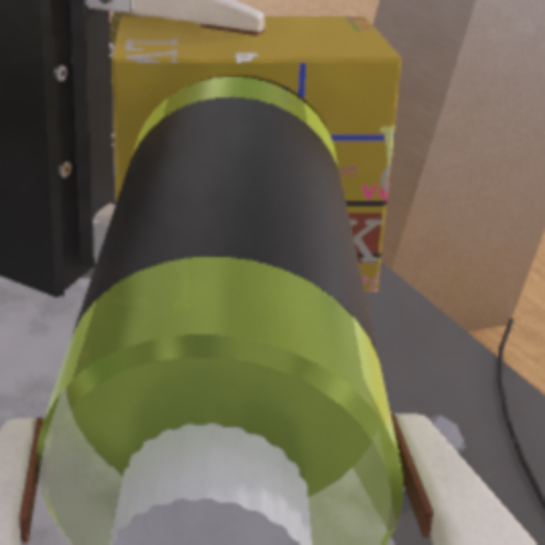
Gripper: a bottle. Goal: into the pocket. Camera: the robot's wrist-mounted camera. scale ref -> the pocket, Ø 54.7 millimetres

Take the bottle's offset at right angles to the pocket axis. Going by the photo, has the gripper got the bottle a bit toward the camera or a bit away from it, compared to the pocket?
A bit toward the camera, 3.9 mm.

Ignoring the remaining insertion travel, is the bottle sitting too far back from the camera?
No.

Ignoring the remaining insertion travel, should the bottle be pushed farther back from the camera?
Yes.

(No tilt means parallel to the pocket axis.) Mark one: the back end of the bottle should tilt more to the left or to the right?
right

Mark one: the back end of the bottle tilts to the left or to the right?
left

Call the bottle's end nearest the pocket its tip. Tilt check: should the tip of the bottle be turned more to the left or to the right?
left
